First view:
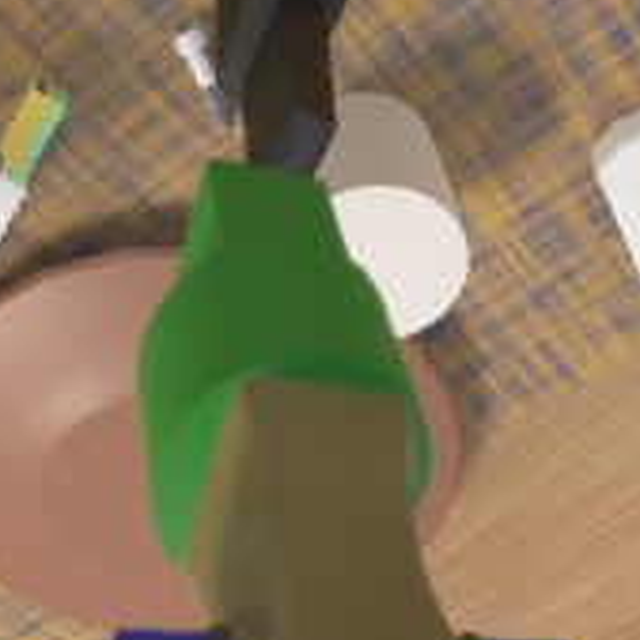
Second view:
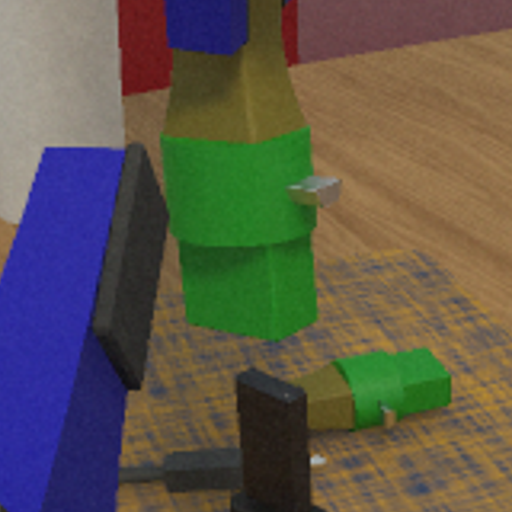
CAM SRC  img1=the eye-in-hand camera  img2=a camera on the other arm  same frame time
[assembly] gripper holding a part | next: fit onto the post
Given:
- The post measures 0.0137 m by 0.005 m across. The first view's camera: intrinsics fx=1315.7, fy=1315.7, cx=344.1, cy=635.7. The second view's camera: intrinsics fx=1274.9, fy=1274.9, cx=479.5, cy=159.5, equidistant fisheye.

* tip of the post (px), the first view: (291, 179)
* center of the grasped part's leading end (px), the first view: (240, 263)
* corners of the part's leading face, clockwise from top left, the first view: (206, 153), (328, 180), (270, 358), (158, 340)
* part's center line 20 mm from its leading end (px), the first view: (268, 386)
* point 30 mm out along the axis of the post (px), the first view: (303, 370)
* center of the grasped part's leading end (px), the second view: (252, 322)
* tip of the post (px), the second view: (269, 379)
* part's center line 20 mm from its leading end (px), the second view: (241, 210)
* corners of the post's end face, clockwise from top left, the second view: (236, 372), (252, 364), (303, 386), (287, 395)
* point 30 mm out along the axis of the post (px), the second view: (260, 228)
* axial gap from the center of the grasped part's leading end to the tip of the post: 15 mm
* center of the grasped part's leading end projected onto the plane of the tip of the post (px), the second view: (257, 394)
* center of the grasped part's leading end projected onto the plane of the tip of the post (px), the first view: (238, 176)

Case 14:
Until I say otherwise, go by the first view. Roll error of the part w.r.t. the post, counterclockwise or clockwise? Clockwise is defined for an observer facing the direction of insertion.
counterclockwise

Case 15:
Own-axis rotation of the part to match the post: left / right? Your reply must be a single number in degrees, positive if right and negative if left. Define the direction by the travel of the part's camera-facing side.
6.4

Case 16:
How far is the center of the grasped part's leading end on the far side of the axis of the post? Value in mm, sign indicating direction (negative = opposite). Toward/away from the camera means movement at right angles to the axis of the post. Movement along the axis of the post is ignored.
0

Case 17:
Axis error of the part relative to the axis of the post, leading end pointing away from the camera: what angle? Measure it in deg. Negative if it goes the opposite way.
4.9

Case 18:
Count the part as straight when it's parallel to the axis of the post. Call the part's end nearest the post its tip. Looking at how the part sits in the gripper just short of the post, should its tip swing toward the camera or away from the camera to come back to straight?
Its tip should swing 4.9° toward the camera.

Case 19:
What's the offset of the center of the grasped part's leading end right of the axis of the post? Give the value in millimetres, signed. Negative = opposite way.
-6

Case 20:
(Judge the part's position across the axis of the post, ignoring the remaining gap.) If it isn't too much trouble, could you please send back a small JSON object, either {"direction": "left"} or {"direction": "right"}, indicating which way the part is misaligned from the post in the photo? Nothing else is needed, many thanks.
{"direction": "left"}
